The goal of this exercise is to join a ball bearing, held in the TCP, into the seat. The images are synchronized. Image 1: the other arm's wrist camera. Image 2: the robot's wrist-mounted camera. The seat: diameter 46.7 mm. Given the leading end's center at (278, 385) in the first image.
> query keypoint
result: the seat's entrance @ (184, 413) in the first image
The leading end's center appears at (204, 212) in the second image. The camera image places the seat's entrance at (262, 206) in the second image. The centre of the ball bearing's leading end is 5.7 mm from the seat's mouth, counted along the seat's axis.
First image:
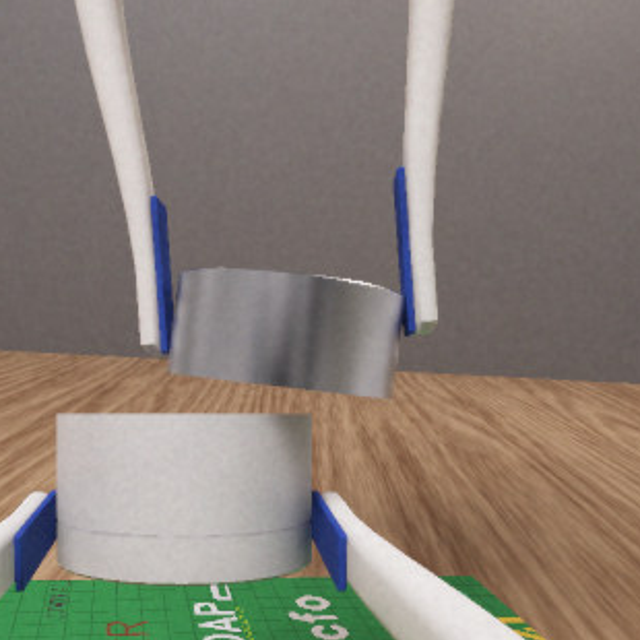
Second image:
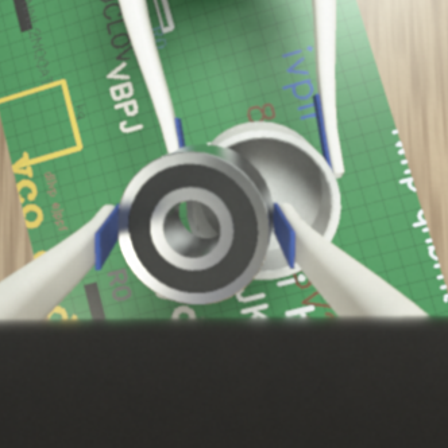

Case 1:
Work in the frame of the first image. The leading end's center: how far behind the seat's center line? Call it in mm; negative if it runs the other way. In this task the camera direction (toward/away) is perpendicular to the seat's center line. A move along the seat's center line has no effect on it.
-2
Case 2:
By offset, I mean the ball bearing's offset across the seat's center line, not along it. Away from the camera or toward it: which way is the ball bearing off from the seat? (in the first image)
toward
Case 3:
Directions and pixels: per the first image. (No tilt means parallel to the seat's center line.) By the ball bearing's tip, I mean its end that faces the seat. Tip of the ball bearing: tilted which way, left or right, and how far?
7° to the left
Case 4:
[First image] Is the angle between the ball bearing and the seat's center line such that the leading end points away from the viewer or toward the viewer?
away
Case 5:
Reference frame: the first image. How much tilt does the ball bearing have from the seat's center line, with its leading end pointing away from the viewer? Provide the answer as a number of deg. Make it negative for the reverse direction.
3
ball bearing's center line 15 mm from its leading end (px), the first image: (287, 312)
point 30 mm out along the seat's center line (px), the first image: (184, 270)
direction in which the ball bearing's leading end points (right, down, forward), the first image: [-0.12, 0.99, 0.04]
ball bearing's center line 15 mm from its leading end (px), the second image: (195, 224)
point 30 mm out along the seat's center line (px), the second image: (267, 235)
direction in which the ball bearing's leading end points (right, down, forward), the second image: [0.18, -0.09, 0.98]
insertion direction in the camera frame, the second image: [0.06, -0.13, 0.99]
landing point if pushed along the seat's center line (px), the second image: (205, 207)
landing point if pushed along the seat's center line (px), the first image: (278, 413)
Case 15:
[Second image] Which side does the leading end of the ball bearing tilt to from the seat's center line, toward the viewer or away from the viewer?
away
